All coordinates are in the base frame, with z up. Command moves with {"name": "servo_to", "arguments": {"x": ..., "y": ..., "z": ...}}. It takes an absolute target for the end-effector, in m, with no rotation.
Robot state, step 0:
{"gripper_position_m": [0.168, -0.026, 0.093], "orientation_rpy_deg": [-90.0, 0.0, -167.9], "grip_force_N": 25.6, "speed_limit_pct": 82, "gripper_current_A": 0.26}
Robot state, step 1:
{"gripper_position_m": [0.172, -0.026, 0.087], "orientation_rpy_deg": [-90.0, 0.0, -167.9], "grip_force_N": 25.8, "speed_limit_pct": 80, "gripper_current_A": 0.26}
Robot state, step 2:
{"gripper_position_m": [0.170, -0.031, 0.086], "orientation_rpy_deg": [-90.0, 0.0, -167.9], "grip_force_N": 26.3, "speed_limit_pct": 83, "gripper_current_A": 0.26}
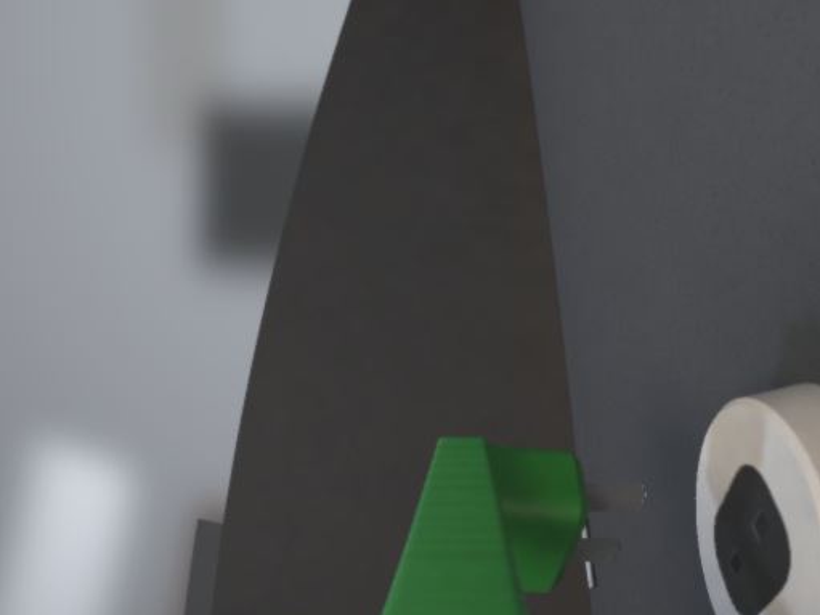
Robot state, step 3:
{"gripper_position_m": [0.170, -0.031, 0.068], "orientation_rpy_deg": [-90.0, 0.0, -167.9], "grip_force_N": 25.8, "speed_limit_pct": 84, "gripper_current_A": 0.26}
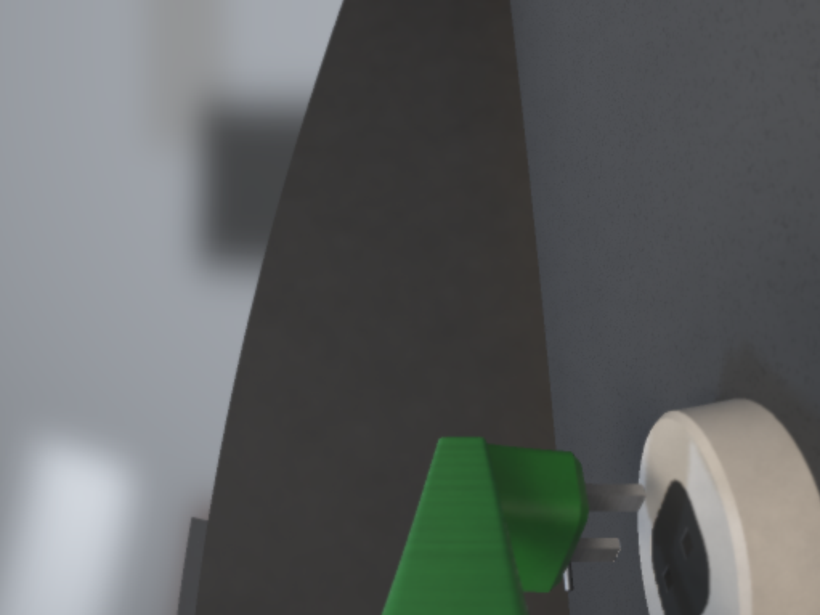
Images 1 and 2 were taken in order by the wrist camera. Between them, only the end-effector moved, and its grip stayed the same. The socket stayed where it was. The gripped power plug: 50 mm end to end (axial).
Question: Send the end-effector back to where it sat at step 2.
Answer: {"name": "servo_to", "arguments": {"x": 0.170, "y": -0.031, "z": 0.086}}
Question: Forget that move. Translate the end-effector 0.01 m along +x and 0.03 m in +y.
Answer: {"name": "servo_to", "arguments": {"x": 0.180, "y": -0.001, "z": 0.068}}
